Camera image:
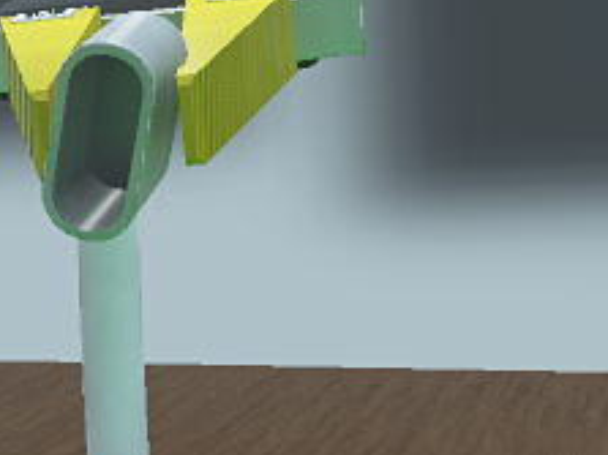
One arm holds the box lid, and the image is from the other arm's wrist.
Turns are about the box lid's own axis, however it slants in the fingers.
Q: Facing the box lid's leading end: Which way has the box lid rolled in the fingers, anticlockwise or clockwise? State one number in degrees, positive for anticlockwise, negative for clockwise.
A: -17
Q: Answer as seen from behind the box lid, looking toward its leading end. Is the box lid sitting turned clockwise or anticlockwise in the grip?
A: anticlockwise
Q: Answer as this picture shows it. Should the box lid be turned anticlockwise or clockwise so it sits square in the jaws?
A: anticlockwise
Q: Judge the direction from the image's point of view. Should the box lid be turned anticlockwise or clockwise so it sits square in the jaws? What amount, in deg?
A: 17 degrees anticlockwise
